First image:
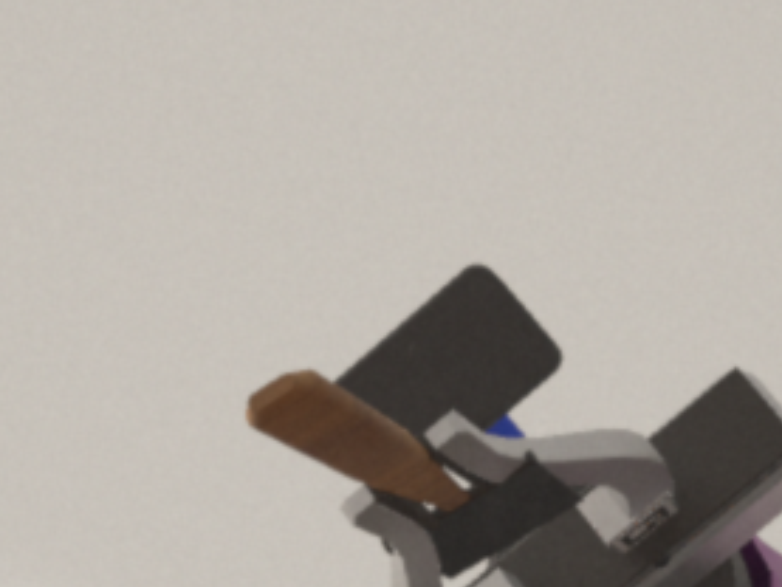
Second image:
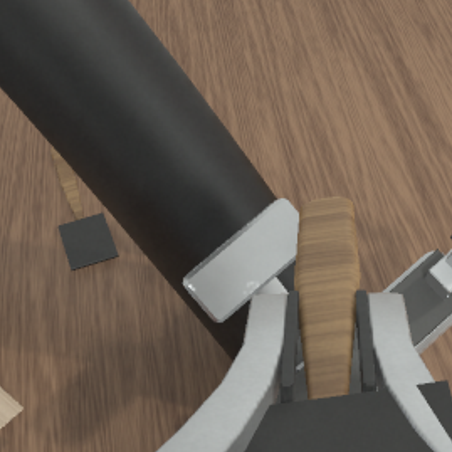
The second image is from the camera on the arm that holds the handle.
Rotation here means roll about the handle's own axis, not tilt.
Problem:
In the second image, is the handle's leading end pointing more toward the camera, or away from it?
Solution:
away

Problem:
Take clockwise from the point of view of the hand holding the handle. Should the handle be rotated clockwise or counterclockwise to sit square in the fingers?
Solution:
clockwise

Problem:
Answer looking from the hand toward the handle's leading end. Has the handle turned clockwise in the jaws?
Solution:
no

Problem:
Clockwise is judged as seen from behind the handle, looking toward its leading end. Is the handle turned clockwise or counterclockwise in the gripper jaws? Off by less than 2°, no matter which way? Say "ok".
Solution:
counterclockwise

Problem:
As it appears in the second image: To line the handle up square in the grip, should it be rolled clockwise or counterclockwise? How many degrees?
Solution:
clockwise, 8.3°
